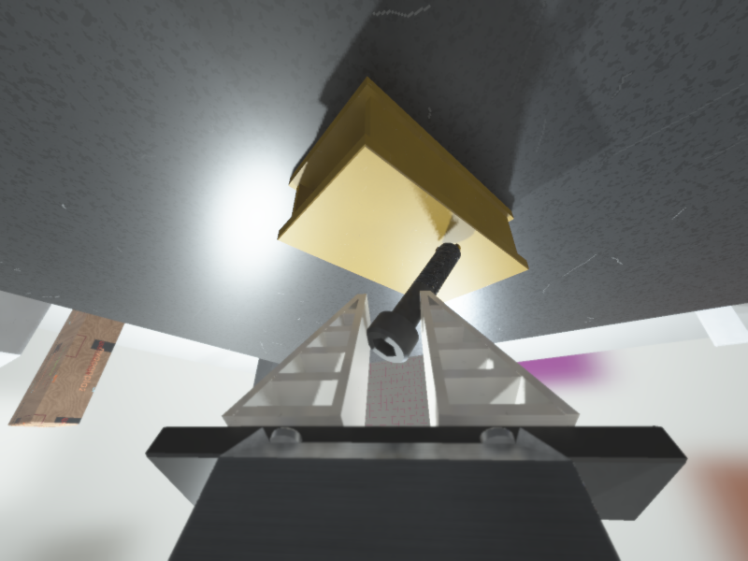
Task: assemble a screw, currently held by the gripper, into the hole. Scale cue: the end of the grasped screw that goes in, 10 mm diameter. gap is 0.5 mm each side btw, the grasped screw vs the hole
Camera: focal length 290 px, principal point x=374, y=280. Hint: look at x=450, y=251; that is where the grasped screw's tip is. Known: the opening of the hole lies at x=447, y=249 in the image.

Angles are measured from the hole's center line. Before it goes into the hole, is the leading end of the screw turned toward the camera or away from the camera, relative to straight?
away
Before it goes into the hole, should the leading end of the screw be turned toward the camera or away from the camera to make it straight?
toward
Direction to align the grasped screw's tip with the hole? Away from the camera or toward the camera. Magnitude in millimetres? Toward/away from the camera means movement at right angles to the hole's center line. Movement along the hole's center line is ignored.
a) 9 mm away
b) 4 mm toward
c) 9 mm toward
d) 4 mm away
d
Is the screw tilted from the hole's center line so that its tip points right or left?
right
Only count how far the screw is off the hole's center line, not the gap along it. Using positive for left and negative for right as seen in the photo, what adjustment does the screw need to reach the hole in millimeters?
+1 mm
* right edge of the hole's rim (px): x=460, y=247
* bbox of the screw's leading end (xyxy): [439, 242, 461, 261]
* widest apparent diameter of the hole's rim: 26 px
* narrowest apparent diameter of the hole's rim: 14 px
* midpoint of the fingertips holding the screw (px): x=394, y=310
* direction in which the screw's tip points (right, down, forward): [0.53, -0.60, 0.60]
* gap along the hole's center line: 4 mm
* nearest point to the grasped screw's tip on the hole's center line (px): x=449, y=257
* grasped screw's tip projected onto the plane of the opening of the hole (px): x=448, y=244
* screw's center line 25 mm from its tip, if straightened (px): x=458, y=305
